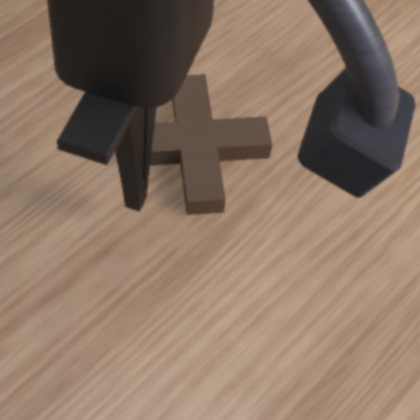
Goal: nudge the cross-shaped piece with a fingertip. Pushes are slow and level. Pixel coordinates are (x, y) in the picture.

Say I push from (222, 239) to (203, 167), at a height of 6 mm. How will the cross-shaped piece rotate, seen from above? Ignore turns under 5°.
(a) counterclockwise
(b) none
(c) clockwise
b
